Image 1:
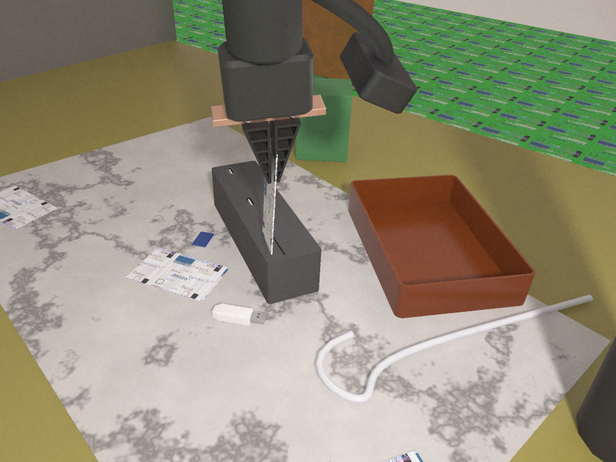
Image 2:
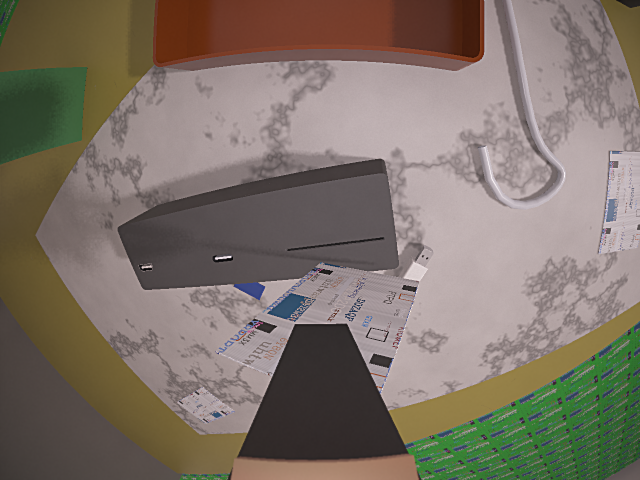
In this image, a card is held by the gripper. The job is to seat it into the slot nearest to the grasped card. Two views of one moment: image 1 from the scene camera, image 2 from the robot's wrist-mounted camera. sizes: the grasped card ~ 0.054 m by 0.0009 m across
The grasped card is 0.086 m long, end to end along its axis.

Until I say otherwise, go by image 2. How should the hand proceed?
Swing the card's tail end 14.9° right and 3.7° to the far side, pivoting on its tip. Twist it 11.8° counterclockwise, as seen from its tail end. Shift the card 21 mm left and 7 mm to the near side. Then push it straight in.
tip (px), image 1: (266,242)
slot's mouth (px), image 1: (274,238)
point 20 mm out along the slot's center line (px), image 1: (274,220)
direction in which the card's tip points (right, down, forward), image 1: [-0.07, 0.94, 0.34]
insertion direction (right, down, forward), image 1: [-0.04, 0.82, 0.57]
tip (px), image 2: (368,272)
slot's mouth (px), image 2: (333,244)
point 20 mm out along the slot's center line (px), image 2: (327,262)
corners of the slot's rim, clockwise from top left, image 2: (288,249), (381,237), (381,239), (288,251)
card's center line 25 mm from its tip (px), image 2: (353,293)
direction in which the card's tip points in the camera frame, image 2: [0.41, -0.30, 0.86]
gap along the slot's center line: 10 mm
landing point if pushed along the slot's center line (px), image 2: (369,263)
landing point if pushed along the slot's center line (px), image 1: (267,251)
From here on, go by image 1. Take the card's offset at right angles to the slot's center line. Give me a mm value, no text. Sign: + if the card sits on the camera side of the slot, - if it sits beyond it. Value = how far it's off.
21
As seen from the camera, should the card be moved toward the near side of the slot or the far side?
far
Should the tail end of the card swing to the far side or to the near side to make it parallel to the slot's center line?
near side
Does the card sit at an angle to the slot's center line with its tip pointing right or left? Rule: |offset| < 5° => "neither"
neither
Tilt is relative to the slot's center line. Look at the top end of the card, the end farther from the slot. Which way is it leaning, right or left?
Right
